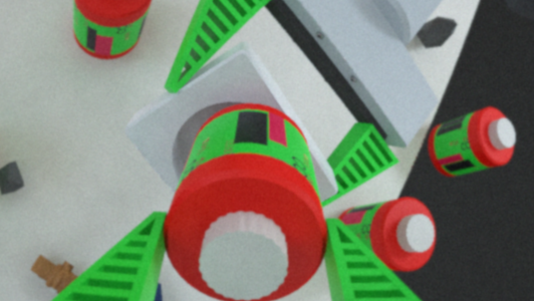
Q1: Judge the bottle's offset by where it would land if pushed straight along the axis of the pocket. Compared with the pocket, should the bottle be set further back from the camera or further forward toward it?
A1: Further back
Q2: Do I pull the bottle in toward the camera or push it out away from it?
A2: Push it out away from the camera, 7.9 mm.
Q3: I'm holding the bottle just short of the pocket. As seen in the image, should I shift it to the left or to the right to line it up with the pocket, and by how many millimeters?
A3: To the left, 9.0 mm
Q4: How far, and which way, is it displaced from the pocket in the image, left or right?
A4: 9.0 mm right
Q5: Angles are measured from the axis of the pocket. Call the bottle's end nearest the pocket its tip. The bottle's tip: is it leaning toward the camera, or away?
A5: away
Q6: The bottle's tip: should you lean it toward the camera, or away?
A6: toward
